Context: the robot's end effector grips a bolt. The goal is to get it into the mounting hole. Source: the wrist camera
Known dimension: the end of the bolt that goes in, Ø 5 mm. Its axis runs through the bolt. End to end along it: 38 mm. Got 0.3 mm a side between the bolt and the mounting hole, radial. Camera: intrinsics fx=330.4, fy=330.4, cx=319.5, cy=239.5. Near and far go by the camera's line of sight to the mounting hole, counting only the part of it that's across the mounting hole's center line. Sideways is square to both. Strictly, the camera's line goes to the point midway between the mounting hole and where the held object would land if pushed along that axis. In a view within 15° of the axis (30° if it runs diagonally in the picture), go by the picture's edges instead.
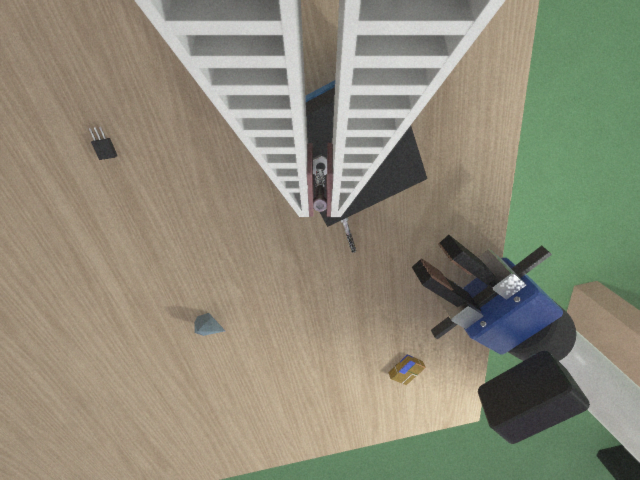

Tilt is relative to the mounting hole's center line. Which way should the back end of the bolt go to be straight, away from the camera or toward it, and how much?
Toward the camera, 4 degrees.

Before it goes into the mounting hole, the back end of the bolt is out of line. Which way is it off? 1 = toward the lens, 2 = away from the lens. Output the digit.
2

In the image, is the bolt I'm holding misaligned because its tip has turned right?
Yes

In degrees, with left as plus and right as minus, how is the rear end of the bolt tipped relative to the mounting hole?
+10°

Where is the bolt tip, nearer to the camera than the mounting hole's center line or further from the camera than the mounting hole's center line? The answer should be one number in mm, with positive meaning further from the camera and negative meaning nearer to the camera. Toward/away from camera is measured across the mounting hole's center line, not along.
2

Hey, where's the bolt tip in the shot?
(319, 172)

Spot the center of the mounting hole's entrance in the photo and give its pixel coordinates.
(320, 167)

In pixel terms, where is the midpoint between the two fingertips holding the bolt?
(320, 202)

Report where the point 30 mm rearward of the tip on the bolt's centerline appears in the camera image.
(319, 197)

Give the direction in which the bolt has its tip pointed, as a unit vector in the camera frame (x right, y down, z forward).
[0.00, -0.60, 0.80]

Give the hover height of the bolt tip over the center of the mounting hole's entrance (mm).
3 mm

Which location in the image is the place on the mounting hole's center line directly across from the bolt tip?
(321, 168)

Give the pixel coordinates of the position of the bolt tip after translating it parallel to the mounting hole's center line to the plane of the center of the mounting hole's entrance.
(319, 170)

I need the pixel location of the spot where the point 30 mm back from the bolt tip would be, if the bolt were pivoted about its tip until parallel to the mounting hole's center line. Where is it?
(327, 190)
